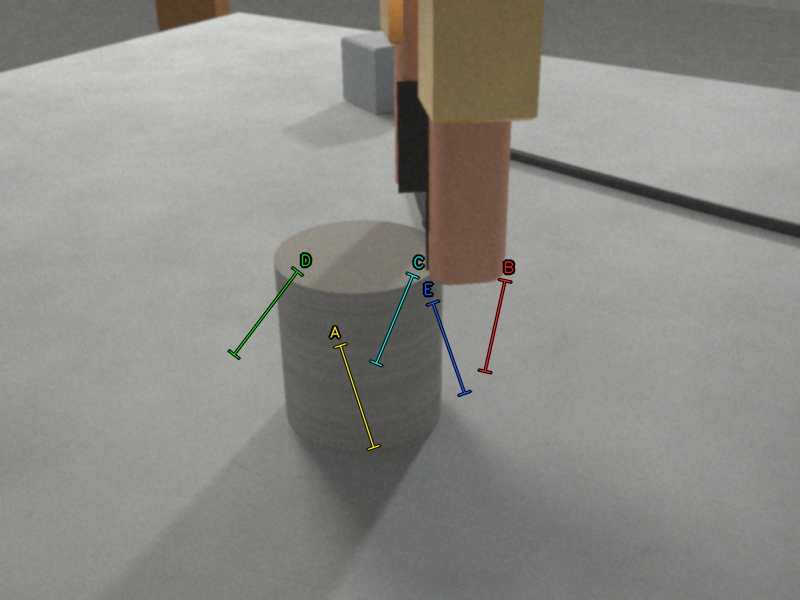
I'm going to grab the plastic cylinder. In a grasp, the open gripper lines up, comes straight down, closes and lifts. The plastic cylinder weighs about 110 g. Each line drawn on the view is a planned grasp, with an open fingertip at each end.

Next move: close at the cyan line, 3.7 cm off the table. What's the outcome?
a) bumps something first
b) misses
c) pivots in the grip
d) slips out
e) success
e
